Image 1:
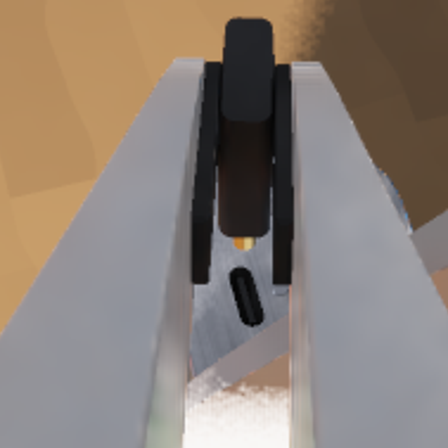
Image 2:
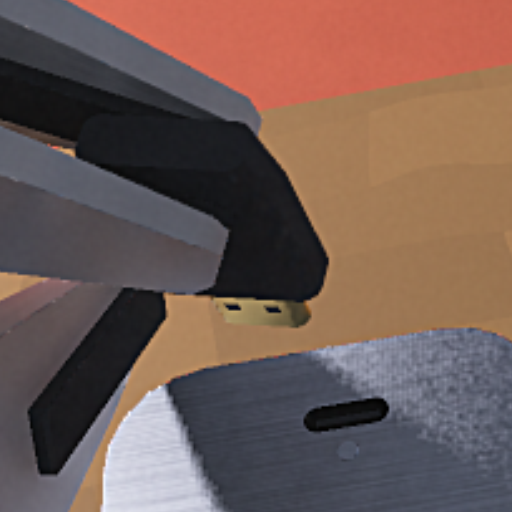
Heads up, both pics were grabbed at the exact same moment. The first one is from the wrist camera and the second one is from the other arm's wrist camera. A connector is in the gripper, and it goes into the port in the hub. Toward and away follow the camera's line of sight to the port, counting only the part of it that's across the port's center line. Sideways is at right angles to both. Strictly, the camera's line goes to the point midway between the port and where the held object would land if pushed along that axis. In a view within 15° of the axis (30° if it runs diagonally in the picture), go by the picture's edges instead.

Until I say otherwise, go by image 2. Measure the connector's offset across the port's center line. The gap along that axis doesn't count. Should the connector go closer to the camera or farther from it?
Closer
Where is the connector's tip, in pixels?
[267, 315]
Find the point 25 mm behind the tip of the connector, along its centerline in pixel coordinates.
[166, 147]
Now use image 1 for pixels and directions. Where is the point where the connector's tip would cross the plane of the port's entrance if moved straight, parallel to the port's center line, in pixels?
[243, 312]
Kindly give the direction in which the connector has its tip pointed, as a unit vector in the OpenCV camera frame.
[-0.09, 0.59, 0.80]
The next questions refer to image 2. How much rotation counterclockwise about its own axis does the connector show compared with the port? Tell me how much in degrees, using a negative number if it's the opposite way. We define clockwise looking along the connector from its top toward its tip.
-15
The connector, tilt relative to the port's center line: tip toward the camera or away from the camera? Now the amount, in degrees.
0 degrees
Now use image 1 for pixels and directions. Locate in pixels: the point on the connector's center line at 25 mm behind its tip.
[247, 72]
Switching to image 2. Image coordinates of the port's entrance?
[346, 414]
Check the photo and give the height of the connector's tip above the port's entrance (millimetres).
19.0 mm
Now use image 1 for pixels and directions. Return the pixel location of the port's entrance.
[246, 296]
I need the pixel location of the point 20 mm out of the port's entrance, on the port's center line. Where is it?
[248, 198]
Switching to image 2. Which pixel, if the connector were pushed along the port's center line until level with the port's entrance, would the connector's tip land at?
[325, 410]
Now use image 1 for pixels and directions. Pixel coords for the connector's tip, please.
[245, 220]
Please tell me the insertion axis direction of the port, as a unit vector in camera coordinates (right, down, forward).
[-0.09, 0.59, 0.80]
